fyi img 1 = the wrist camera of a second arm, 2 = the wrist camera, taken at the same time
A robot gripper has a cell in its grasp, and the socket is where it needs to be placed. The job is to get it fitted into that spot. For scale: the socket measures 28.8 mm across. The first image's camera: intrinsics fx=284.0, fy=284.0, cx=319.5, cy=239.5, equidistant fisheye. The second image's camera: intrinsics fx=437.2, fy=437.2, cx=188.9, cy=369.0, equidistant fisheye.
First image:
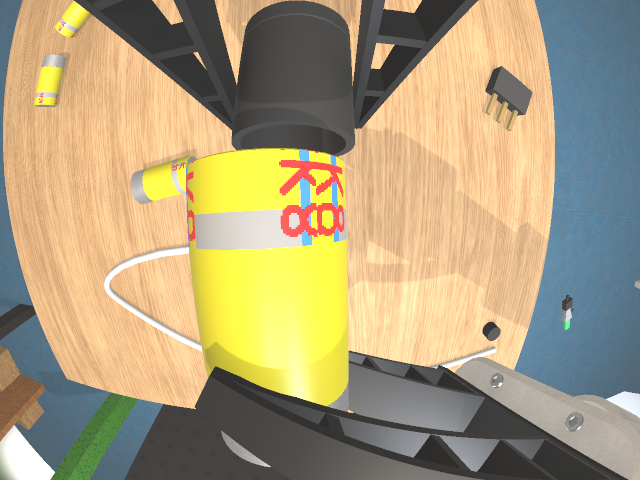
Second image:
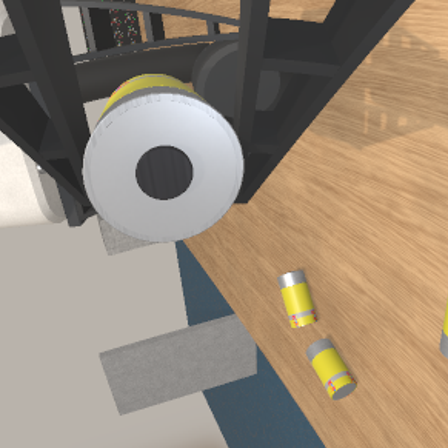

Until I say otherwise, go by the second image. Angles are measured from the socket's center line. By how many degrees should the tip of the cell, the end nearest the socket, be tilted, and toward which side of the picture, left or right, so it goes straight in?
5.0° to the right

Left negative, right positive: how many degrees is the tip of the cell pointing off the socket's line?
-5.0°

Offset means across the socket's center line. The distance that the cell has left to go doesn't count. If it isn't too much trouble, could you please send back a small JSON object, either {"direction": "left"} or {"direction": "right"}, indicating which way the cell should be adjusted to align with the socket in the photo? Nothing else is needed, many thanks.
{"direction": "right"}

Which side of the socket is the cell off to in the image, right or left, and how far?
Left, 28.3 mm

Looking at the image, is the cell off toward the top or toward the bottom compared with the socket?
It's off toward the bottom of the image.

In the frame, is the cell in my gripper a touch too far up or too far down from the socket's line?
down

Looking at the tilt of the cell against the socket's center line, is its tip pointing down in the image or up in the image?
down

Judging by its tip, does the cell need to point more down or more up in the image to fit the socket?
up
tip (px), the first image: [265, 165]
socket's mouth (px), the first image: [293, 145]
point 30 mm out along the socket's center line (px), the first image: [292, 256]
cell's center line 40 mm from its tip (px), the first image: [279, 385]
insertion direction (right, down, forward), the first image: [0.00, -1.00, 0.01]
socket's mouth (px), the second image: [253, 94]
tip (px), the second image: [152, 120]
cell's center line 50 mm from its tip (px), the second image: [164, 171]
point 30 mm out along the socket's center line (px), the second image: [274, 115]
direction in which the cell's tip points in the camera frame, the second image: [-0.11, -0.67, 0.73]
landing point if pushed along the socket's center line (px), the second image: [155, 111]
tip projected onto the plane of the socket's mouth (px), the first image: [268, 93]
